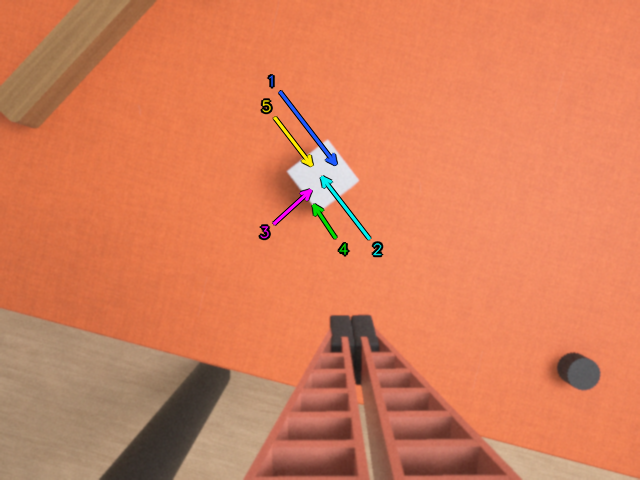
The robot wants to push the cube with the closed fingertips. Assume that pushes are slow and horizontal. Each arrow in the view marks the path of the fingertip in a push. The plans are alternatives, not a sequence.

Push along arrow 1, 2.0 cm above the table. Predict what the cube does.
It slides, and turns clockwise by about 45° (seen from above).

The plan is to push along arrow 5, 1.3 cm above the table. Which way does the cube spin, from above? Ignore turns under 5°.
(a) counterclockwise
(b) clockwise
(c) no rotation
c
